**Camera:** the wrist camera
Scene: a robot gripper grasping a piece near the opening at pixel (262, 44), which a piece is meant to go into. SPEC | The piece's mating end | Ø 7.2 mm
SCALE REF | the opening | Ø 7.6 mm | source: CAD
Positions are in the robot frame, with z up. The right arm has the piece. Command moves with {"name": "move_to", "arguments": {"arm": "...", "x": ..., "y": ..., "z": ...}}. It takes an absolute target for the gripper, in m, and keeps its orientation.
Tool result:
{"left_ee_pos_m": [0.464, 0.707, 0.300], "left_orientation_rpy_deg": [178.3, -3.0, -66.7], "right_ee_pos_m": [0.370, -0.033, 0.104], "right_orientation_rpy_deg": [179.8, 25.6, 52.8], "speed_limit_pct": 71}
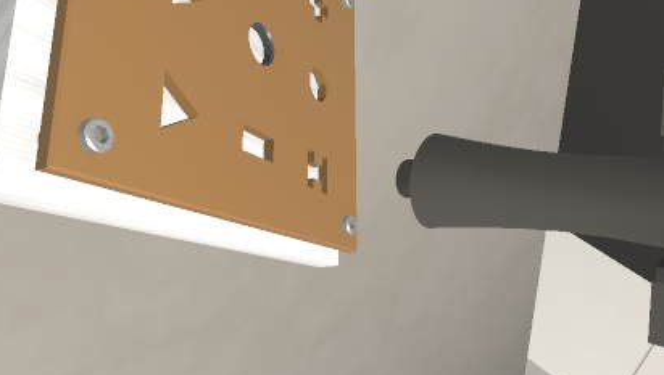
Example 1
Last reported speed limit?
71%

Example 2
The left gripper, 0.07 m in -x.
{"name": "move_to", "arguments": {"arm": "left", "x": 0.394, "y": 0.707, "z": 0.300}}
